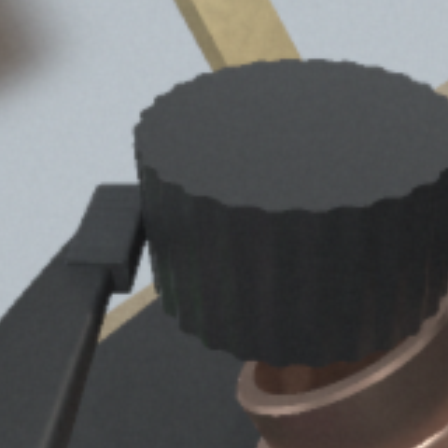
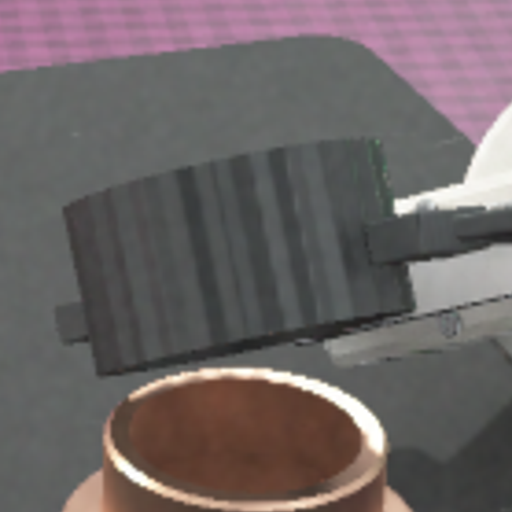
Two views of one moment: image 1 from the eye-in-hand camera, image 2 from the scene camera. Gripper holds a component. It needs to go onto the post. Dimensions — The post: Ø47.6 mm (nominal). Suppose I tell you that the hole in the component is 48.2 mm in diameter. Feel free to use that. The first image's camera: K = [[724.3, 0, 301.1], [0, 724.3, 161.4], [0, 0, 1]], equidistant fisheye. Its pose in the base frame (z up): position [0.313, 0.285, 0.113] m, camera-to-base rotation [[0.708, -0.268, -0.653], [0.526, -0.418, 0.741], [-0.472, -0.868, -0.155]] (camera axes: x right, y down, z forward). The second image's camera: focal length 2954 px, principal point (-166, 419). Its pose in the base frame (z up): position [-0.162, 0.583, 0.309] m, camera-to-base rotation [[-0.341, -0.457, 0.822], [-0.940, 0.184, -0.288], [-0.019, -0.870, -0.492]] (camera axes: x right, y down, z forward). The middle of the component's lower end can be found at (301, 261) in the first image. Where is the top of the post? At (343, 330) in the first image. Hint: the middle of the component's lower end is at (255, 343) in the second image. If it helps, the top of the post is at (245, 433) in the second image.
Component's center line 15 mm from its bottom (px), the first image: (301, 191)
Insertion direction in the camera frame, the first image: [0.47, 0.87, 0.15]
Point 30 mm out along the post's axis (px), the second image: (254, 274)
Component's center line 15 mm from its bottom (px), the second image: (237, 255)
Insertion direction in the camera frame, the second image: [0.02, 0.87, 0.49]
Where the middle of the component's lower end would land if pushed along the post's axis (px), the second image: (250, 429)
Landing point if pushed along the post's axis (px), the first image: (343, 334)

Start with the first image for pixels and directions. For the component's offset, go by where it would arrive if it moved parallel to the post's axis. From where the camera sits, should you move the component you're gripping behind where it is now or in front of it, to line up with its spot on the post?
Behind

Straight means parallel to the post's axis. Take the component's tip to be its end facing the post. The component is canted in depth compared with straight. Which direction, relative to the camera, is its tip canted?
Away from the camera

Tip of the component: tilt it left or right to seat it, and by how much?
Right by 23°

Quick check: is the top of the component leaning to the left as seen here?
No.

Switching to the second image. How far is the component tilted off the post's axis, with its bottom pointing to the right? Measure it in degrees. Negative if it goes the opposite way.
15

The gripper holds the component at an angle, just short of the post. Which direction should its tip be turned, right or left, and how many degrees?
Left, 15 degrees
